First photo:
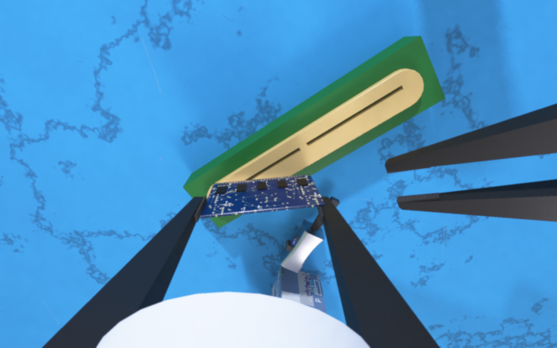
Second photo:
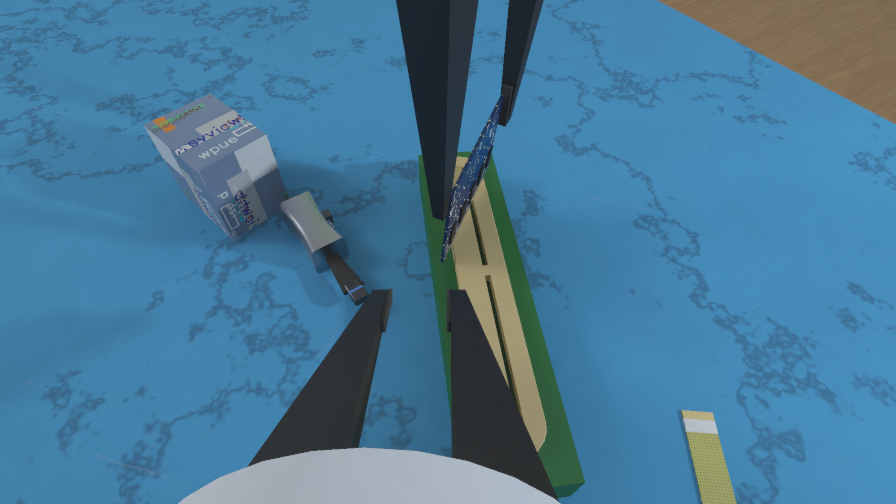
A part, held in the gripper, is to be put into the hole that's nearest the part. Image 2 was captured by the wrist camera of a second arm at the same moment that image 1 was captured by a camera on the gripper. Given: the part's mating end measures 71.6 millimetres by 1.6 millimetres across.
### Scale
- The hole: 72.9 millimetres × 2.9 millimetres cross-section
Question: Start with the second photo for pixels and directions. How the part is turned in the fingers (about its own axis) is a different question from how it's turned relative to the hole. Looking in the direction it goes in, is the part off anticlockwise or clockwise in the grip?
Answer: anticlockwise
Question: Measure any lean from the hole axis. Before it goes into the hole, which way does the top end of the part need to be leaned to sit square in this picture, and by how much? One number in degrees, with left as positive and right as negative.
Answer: 4°
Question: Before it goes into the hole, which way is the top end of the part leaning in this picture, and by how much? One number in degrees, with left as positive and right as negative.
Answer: -4°
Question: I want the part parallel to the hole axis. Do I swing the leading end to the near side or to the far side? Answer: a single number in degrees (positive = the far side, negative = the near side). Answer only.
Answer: -5
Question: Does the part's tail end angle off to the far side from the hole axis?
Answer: No
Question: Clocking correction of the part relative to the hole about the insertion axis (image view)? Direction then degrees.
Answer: CCW 28 deg
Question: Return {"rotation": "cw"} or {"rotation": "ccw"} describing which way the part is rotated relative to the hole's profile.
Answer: {"rotation": "cw"}
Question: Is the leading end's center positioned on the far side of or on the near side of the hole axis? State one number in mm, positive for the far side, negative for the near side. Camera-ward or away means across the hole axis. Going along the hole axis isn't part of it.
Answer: -1.7
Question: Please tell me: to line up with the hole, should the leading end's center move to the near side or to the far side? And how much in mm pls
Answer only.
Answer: Far side, 1.7 mm
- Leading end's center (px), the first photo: [262, 179]
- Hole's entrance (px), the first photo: [258, 174]
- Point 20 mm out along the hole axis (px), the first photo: [256, 186]
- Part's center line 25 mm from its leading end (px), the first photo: [262, 192]
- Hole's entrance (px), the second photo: [473, 212]
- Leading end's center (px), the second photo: [465, 211]
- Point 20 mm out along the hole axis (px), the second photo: [475, 185]
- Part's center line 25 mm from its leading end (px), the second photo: [471, 180]
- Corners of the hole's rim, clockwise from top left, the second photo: [461, 167], [466, 167], [488, 264], [482, 265]
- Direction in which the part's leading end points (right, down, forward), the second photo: [-0.08, 0.54, 0.84]
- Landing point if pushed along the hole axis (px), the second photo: [465, 213]
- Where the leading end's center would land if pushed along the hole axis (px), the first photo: [262, 178]
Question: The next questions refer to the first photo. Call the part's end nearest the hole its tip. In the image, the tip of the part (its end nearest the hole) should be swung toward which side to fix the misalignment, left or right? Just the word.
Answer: right
